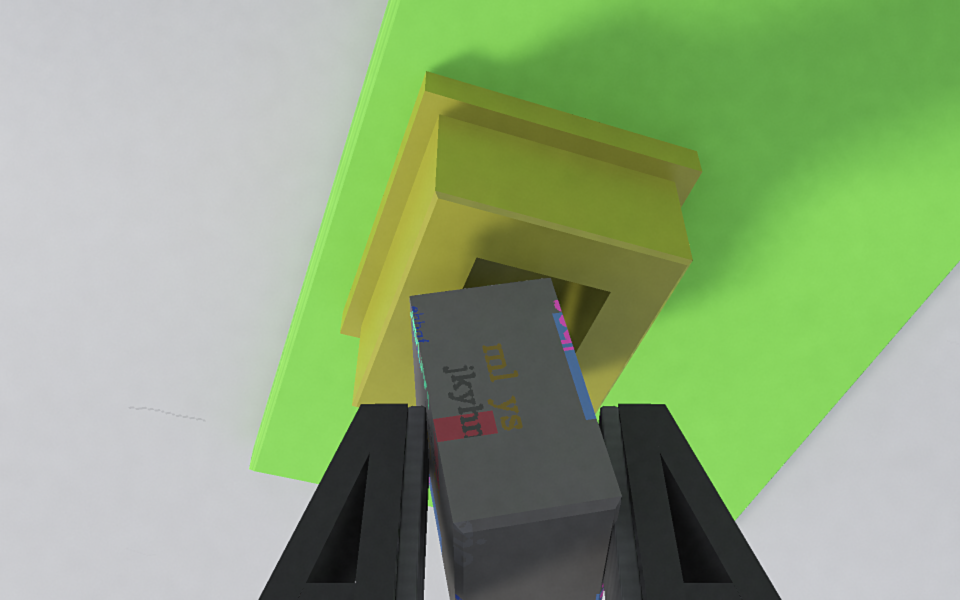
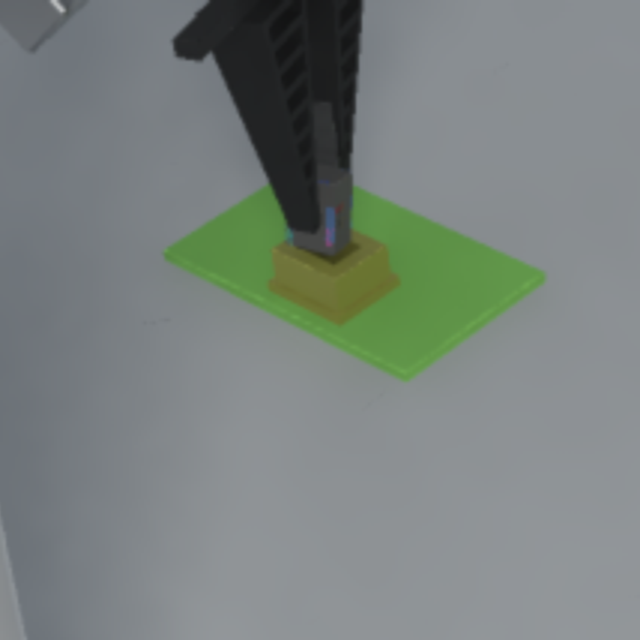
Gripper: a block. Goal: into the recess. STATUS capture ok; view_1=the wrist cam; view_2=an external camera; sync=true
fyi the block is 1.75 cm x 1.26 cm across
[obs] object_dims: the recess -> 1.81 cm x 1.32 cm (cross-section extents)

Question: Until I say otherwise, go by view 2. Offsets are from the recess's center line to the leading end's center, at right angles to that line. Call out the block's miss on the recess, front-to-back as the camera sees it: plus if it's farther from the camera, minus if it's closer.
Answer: -2 mm
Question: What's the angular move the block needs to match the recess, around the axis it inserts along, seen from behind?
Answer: 18.8 degrees clockwise
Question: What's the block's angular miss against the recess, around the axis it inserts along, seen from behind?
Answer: 18.8 degrees counterclockwise
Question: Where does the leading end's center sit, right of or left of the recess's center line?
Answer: Left
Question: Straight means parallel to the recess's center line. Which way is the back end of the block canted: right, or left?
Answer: It's canted right.
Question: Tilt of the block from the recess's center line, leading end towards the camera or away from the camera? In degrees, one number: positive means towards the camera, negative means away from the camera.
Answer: +7.3
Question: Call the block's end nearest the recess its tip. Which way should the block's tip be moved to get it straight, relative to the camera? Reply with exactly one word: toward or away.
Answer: away
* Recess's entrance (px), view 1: x=511, y=340
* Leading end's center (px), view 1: x=478, y=346
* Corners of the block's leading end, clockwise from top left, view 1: x=415, y=295, x=541, y=278, x=533, y=391, x=422, y=408
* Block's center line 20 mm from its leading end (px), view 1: x=523, y=530
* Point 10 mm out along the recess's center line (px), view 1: x=513, y=419
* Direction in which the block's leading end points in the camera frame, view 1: [-0.18, -0.72, 0.67]
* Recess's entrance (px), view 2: x=328, y=246
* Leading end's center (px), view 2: x=318, y=243
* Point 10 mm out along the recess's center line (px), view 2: x=325, y=219
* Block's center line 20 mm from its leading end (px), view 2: x=319, y=184
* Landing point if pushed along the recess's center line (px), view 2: x=319, y=250
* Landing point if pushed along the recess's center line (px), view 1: x=478, y=326
